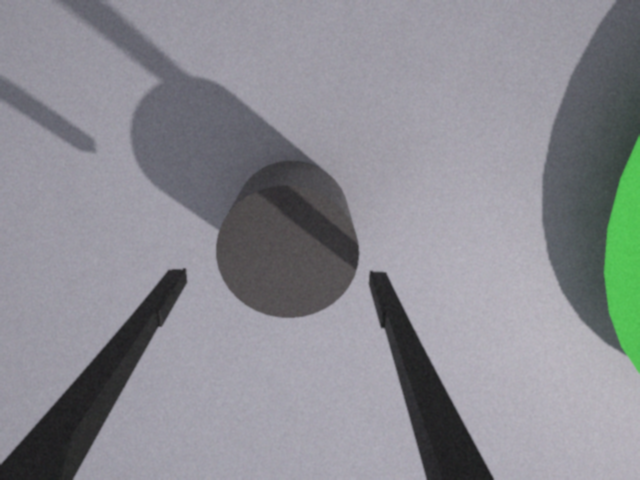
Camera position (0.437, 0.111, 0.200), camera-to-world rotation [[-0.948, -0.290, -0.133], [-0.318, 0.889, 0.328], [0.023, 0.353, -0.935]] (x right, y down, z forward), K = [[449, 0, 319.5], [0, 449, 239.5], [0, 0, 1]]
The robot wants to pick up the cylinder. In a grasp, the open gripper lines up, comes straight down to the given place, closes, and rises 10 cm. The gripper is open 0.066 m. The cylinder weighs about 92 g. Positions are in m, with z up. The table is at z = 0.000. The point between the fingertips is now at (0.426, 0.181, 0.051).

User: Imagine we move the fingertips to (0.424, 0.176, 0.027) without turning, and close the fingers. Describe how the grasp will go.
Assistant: It's held firmly, and lifts cleanly.

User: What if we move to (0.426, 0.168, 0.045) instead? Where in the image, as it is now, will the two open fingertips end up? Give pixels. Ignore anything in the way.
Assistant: (199, 238) and (378, 240)

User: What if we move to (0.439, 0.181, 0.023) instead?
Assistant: (172, 237) and (330, 239)

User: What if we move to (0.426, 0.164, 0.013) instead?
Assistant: (218, 203) and (371, 206)
